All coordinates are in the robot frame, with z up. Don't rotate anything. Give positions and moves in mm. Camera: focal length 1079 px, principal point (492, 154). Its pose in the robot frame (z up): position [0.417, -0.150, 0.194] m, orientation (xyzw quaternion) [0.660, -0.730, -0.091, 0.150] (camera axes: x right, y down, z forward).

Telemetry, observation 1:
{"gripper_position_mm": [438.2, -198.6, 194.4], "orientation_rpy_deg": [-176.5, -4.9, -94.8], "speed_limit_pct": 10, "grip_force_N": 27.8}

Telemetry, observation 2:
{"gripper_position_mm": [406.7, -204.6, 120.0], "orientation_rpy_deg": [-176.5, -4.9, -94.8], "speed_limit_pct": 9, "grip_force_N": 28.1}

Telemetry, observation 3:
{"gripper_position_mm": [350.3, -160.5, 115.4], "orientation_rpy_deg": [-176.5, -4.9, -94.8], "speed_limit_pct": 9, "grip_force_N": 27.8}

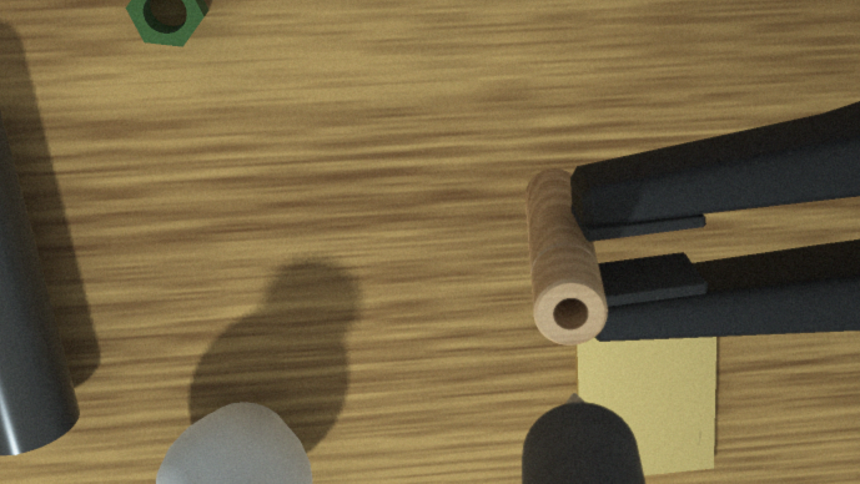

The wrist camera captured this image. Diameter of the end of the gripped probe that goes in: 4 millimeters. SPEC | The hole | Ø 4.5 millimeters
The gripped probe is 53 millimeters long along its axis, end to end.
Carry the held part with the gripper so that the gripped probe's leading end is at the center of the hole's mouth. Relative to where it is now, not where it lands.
[5.3, -1.7, -10.4]
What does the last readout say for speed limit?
9%
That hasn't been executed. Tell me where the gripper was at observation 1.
[438.2, -198.6, 194.4]
